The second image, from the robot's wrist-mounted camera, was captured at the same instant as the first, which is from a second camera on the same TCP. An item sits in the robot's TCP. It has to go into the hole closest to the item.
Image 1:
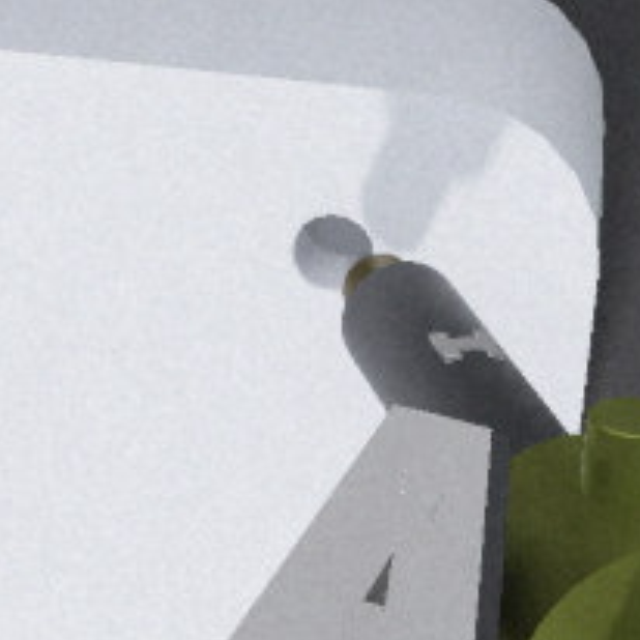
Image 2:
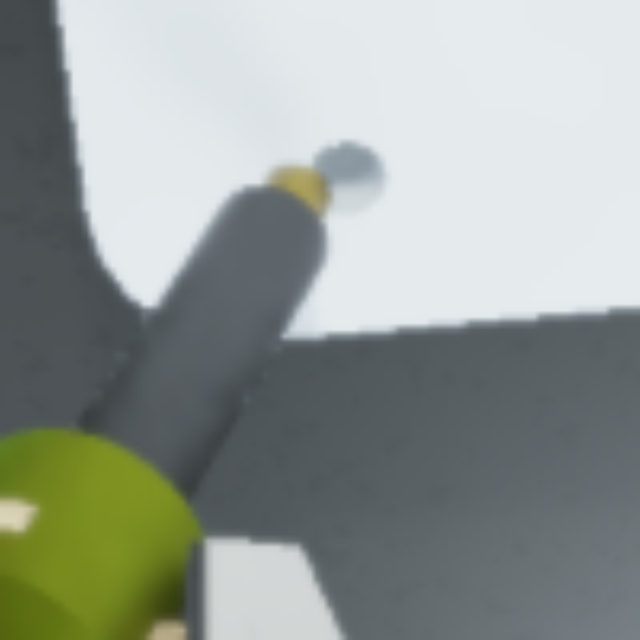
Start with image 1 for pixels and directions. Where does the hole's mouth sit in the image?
(333, 253)
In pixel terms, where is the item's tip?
(377, 287)
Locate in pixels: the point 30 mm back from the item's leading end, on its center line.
(552, 532)
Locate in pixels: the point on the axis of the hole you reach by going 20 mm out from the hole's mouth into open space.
(288, 425)
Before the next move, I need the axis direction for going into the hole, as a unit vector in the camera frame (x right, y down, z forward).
[0.04, -0.58, 0.81]
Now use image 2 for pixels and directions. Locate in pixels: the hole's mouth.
(346, 179)
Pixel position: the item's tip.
(298, 193)
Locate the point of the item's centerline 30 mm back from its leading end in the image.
(105, 505)
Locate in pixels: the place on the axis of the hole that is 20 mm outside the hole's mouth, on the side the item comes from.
(367, 342)
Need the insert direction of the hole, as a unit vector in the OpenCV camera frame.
[0.08, -0.37, 0.92]
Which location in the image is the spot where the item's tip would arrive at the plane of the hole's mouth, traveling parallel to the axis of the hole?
(296, 175)
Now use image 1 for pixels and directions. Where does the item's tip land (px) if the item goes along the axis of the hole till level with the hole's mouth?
(381, 267)
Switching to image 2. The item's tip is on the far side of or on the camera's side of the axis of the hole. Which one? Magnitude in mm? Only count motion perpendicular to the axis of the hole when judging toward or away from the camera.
camera's side, 0.6 mm
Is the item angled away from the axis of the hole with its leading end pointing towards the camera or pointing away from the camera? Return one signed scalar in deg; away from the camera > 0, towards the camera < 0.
-5
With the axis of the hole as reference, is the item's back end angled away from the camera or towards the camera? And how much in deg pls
away, 5°
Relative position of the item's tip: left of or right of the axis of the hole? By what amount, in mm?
left, 2.7 mm
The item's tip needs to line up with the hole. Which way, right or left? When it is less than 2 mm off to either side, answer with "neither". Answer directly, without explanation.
right
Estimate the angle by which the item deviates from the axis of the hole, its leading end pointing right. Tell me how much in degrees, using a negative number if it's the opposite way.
20
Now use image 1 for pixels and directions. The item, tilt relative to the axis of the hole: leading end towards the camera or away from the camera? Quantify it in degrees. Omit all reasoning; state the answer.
away, 8°
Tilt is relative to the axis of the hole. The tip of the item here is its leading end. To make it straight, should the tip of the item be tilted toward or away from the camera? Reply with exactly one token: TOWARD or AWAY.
TOWARD
